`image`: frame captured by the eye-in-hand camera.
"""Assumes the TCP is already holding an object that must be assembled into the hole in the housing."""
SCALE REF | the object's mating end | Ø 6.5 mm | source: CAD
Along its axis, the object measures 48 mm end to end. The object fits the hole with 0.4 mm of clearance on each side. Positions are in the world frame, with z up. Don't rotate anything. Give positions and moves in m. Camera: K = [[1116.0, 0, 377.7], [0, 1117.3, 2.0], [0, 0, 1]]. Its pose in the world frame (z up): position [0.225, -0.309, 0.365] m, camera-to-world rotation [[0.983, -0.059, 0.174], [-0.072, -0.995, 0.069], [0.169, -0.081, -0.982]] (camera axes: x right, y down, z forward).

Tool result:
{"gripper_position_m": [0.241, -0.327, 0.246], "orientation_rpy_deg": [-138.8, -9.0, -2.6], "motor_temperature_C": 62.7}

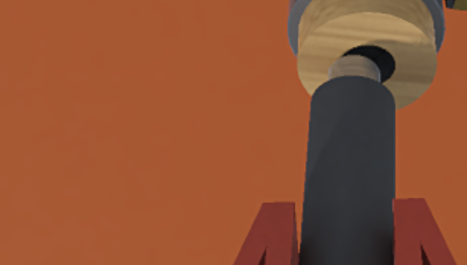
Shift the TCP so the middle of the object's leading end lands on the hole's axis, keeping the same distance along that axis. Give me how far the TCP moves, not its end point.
[0.002, 0.000, 0.000]
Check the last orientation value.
[-138.8, -9.0, -2.6]
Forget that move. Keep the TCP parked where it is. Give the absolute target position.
[0.241, -0.327, 0.246]
